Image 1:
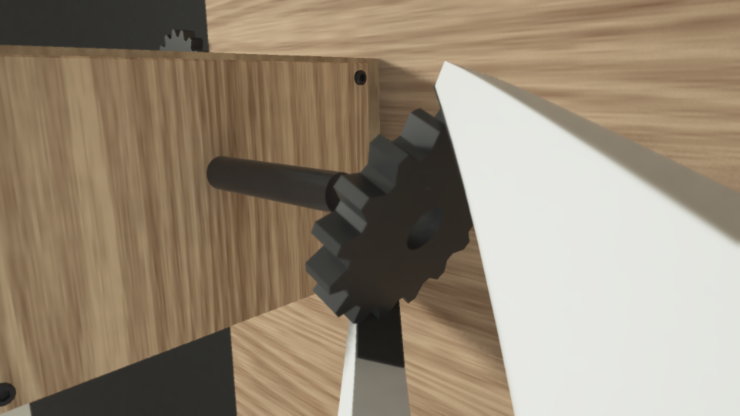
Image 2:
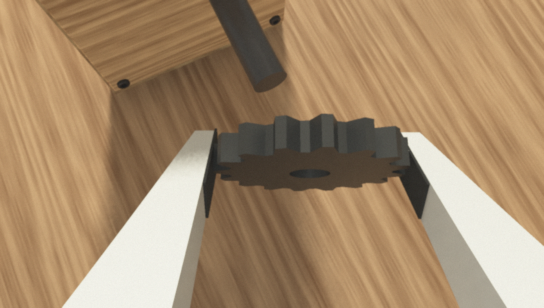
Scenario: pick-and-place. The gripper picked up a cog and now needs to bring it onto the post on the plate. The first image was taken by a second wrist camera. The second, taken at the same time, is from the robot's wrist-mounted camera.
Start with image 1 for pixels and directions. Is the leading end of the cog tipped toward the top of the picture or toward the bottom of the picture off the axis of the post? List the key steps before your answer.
Leading end at (401, 209)
10 mm back along its center line: (434, 236)
If it were straight, that would be at (439, 215)
The difference has a component of 20.7 px toward the bottom of the picture
At about 4.88 px/mm, that's 20.7 / 4.88 = 4.2 mm
Its tail end leans asin(4.2 / 10) = 25° that way, so its leading end points toward the top of the picture
Final answer: up
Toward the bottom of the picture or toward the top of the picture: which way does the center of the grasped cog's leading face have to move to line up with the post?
up
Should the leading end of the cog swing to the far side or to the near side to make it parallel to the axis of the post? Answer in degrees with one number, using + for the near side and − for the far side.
-7
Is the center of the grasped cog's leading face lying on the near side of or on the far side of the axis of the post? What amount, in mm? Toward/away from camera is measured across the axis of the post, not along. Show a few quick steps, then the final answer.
Image 1: leading end at (401, 209), post at (340, 193)
Image 2: leading end at (309, 147), post at (270, 82)
Let g be the gap along the axis, d the offset away from image 1's camera, and s the offset downward in image 1
s ≈ 1.2 mm
In image 1 it looks 13.4 mm out along the axis: 0.71 g + 0.7 d = 13.4
In image 2 it looks 20.2 mm out along the axis: 0.93 g + 0.32 d - 0.17 s = 20.2
Solving: g = 23.6 mm, d = -4.8 mm
Final answer: near side, 4.8 mm
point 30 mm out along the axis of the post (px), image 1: (439, 210)
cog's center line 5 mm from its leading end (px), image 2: (309, 165)
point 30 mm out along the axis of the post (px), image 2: (317, 172)
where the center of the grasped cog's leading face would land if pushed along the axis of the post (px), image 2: (271, 75)
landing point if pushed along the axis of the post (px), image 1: (326, 195)
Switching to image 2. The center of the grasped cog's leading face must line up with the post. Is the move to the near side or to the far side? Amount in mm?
far side, 4.6 mm
